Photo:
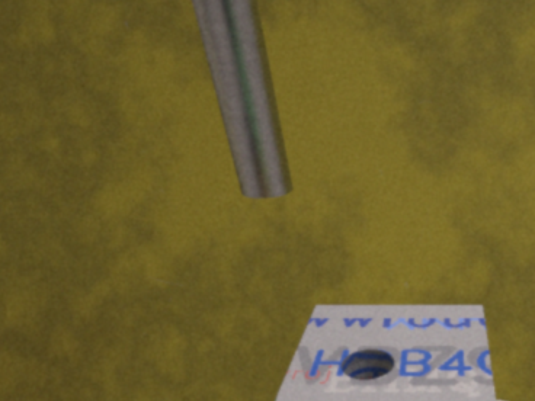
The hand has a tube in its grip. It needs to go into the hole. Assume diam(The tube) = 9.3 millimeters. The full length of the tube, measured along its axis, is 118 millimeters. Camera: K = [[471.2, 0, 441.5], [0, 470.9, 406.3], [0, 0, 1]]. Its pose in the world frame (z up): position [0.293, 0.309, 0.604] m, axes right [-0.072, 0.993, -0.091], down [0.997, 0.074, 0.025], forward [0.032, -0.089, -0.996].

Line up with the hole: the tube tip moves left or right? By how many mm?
right, 12.8 mm
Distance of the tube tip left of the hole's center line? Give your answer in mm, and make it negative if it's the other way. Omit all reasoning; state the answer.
+12.8
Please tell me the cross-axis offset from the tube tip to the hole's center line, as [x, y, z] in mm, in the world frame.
[8.5, 19.4, 10.8]
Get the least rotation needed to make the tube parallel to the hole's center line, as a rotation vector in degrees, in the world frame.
[0, 0, 0]
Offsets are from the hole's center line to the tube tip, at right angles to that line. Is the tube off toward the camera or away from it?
away
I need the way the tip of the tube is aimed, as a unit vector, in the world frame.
[0.78, 0.00, -0.62]
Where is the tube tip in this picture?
(267, 190)
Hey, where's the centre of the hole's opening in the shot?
(367, 363)
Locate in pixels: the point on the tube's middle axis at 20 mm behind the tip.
(237, 56)
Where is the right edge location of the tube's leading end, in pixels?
(293, 188)
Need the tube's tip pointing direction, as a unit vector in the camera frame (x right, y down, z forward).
[0.00, 0.77, 0.64]
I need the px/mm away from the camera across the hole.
2.9
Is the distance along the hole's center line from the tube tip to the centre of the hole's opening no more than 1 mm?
no
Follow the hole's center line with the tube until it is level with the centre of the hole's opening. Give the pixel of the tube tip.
(297, 323)
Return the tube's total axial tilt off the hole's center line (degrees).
0°
